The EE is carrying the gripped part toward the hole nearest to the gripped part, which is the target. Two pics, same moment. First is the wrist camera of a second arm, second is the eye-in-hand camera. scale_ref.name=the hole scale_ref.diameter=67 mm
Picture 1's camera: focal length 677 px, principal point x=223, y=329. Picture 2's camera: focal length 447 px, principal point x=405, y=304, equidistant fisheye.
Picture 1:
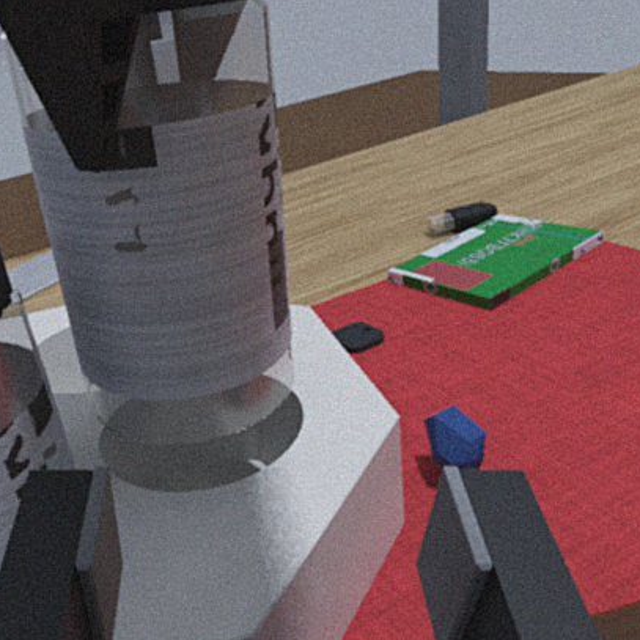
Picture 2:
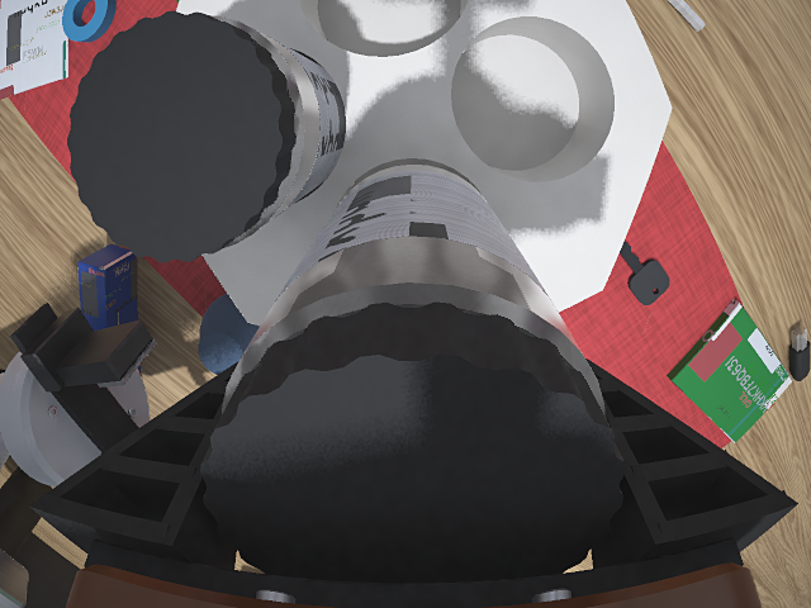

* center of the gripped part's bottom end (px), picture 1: x=192, y=384
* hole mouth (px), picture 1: x=200, y=422
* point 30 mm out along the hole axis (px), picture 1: x=184, y=342
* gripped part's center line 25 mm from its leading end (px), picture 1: x=181, y=314
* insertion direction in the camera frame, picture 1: [0.15, 0.88, 0.44]
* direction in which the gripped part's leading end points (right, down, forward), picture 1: [0.11, 0.88, 0.46]
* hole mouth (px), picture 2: x=412, y=241
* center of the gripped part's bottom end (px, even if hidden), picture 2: x=414, y=250
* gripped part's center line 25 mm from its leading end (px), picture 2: x=414, y=276
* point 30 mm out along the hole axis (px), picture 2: x=412, y=264
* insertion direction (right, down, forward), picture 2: [0.01, -0.39, 0.92]
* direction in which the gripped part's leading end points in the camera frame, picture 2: [0.02, -0.44, 0.90]
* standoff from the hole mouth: 14.4 mm
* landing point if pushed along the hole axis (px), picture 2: x=413, y=240
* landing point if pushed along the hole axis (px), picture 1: x=199, y=421

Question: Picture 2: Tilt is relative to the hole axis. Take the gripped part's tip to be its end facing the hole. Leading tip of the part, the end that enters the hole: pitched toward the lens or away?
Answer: Toward the lens

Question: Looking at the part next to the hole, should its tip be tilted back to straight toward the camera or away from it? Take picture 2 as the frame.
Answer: Its tip should be tilted back away from the camera.

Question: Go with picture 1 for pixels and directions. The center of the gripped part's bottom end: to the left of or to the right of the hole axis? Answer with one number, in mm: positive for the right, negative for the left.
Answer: -0.2
